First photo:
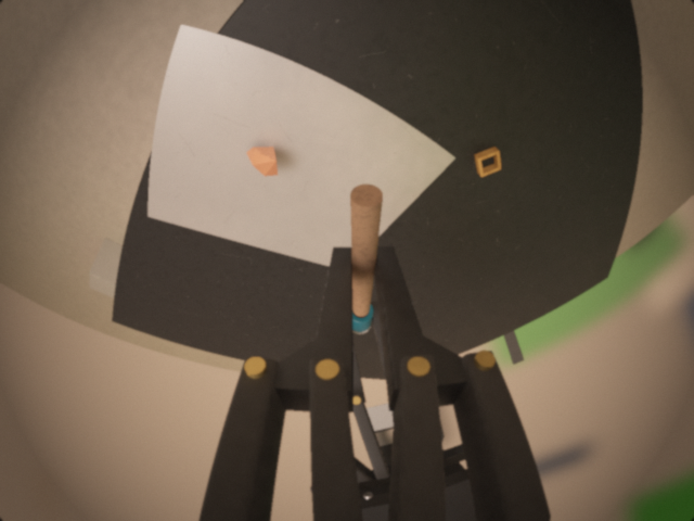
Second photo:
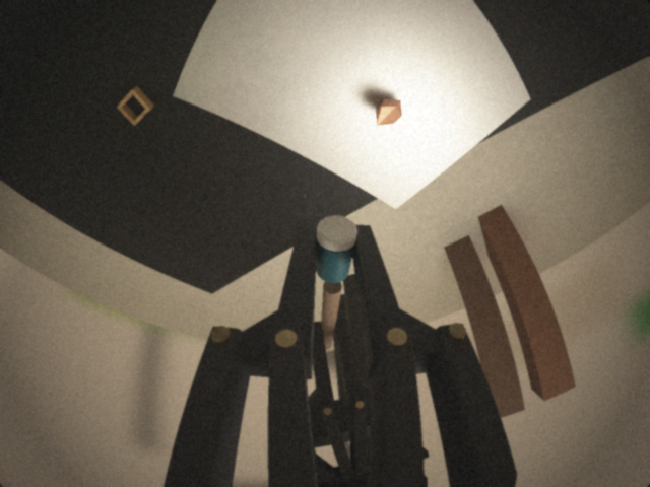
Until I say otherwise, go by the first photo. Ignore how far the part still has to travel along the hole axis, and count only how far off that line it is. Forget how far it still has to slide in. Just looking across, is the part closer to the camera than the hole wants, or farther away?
closer

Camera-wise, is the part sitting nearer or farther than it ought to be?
nearer
